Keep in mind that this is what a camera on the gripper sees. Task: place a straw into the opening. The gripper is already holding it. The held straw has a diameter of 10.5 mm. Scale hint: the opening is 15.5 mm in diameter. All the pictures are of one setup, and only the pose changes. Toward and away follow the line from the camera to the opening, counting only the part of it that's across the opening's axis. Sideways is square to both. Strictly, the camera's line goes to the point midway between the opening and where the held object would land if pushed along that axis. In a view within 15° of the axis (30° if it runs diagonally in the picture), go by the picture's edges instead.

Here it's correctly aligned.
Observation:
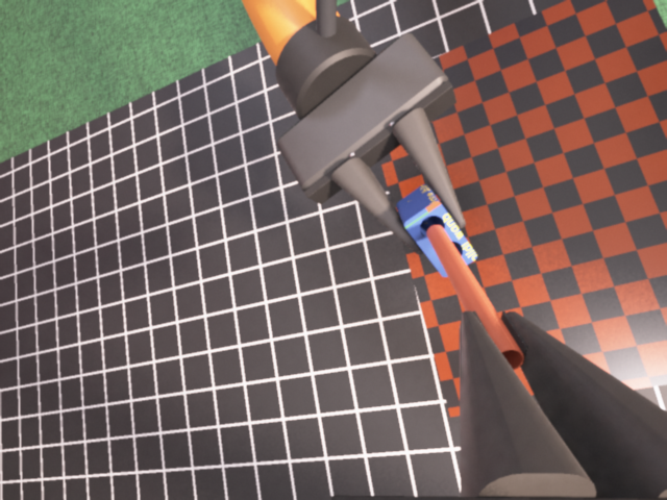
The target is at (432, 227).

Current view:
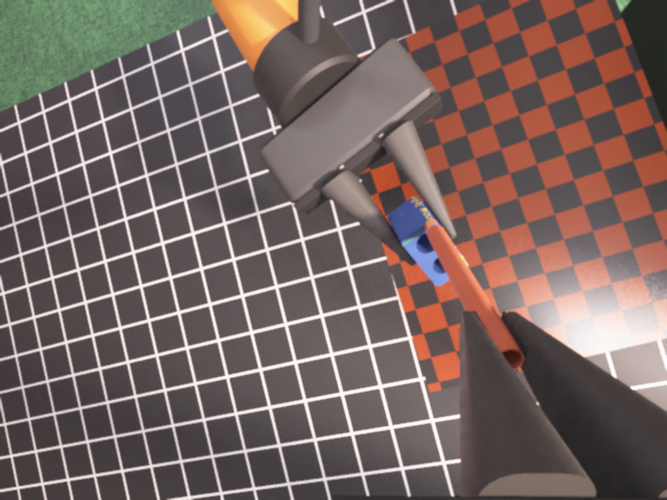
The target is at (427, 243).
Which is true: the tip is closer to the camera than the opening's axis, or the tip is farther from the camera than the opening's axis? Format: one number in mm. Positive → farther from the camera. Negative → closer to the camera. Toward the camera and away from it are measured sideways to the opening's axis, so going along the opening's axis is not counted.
-11.1
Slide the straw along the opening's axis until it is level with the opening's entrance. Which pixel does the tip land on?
(429, 224)
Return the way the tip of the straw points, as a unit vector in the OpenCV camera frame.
[0.00, -0.44, 0.90]

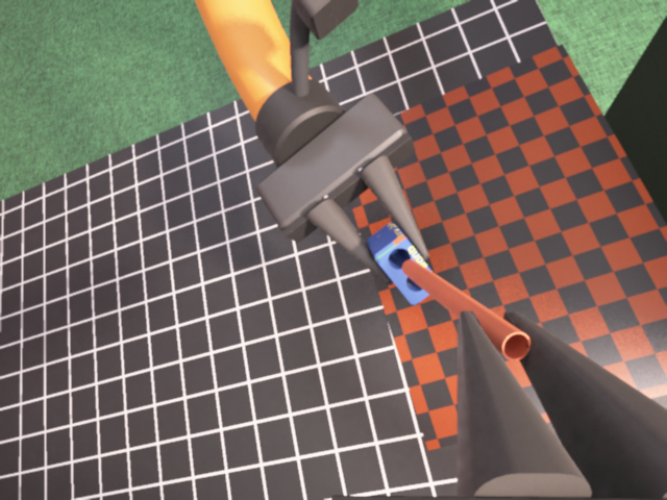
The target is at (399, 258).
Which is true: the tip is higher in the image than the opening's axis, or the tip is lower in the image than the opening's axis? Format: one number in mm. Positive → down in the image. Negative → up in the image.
-5.1
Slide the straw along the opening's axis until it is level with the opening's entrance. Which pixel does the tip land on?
(399, 251)
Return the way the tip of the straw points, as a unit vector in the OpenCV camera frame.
[-0.14, -0.20, 0.97]

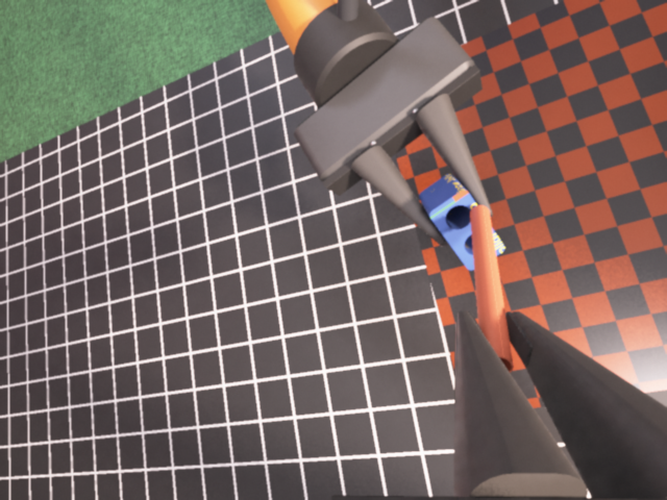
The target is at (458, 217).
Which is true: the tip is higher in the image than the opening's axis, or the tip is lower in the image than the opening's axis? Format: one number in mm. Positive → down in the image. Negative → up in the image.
-4.4
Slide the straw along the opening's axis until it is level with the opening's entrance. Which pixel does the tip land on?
(477, 210)
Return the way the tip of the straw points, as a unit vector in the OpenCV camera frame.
[0.23, -0.56, 0.80]

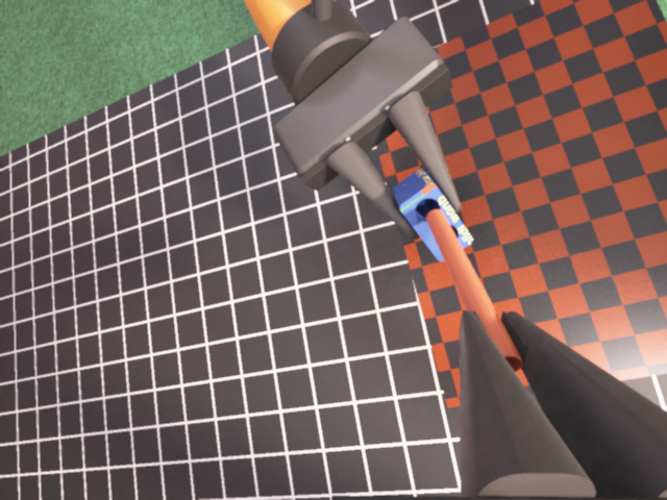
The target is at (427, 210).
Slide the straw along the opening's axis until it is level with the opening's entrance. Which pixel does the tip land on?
(430, 210)
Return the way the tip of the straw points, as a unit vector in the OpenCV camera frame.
[-0.01, -0.54, 0.84]

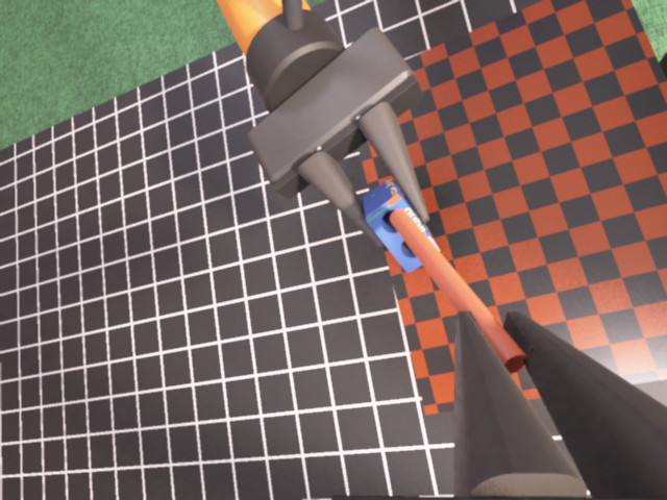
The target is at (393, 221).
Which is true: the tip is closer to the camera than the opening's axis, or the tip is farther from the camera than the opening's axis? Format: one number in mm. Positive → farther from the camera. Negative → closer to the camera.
-7.0
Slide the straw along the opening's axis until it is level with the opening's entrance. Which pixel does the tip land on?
(395, 209)
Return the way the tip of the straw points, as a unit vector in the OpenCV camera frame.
[-0.24, -0.54, 0.81]

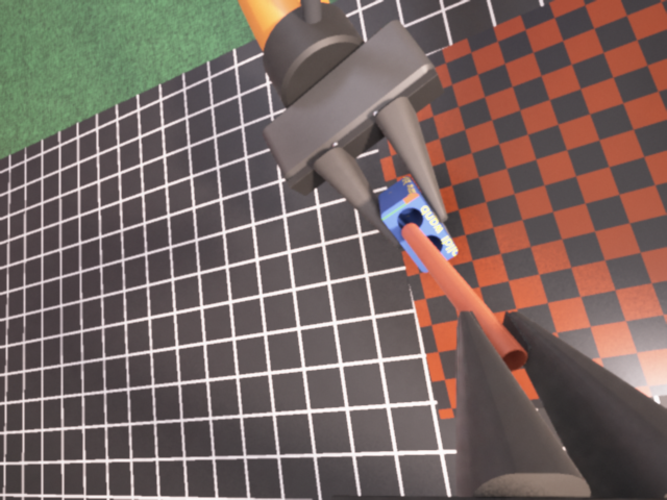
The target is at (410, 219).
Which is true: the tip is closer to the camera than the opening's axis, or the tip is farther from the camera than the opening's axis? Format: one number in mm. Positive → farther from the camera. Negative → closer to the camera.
5.6
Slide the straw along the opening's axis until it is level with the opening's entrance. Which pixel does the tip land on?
(409, 229)
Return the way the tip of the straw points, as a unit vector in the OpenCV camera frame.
[-0.15, -0.44, 0.88]

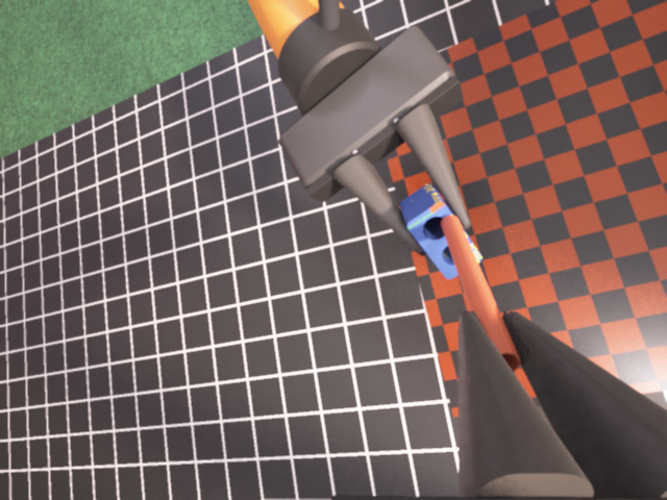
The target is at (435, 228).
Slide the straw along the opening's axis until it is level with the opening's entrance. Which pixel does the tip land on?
(449, 221)
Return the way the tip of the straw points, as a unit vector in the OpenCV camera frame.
[0.08, -0.50, 0.86]
